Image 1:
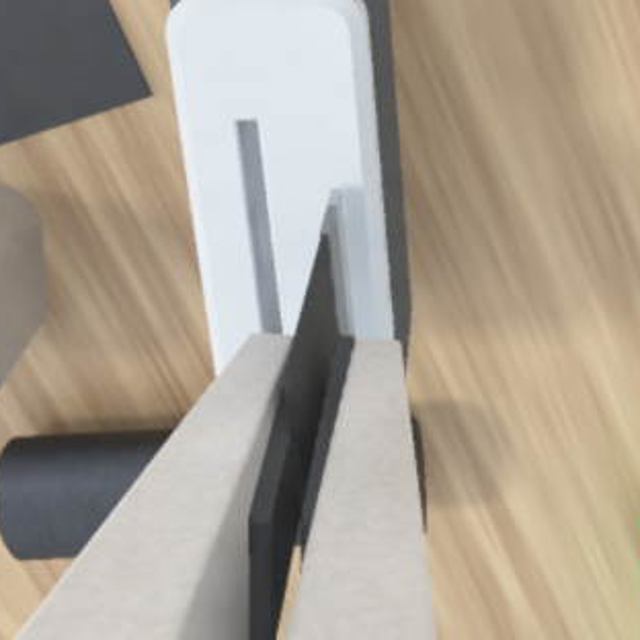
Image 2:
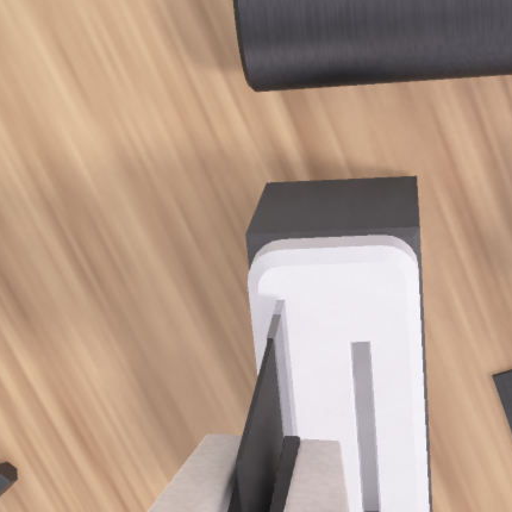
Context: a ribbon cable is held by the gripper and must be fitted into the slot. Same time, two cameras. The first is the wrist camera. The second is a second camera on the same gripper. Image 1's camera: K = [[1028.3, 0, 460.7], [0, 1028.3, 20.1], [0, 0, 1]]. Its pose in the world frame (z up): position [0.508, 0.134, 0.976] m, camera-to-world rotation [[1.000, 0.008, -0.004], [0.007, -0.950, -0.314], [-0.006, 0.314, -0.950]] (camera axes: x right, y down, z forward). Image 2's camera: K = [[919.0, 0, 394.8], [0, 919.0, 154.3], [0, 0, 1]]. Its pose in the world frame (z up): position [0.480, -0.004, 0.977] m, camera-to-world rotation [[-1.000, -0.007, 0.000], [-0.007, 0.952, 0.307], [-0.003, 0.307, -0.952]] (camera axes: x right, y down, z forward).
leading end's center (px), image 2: [290, 396]
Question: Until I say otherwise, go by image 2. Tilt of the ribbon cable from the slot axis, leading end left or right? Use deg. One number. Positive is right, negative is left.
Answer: 0
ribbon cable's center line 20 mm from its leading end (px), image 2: [271, 494]
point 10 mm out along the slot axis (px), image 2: [363, 487]
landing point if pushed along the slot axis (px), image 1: [347, 291]
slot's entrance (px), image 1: [260, 237]
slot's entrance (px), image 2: [365, 439]
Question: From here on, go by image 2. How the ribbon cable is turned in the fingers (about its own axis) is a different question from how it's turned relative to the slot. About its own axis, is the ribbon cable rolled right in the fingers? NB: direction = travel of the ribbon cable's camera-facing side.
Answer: no
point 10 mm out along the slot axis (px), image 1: [243, 284]
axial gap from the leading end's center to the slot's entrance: 0.8 mm
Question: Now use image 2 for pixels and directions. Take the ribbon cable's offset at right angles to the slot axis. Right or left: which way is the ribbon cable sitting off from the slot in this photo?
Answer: left
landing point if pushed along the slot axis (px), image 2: [290, 393]
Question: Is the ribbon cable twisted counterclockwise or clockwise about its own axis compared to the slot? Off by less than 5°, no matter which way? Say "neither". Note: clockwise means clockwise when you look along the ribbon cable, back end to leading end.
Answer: neither
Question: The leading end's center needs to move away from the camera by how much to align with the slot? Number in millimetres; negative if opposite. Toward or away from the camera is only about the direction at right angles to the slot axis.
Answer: 5.9
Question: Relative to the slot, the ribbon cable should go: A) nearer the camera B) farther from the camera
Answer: B
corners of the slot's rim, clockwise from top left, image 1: [236, 121], [256, 120], [284, 344], [264, 344]
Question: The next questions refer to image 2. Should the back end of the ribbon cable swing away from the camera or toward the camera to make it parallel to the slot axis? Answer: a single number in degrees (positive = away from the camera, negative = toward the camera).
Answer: 0
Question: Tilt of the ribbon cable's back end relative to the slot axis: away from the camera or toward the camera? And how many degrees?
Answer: 0°
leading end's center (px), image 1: [346, 294]
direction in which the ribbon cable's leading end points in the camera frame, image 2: [0.00, -0.30, 0.95]
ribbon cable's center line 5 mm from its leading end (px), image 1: [341, 320]
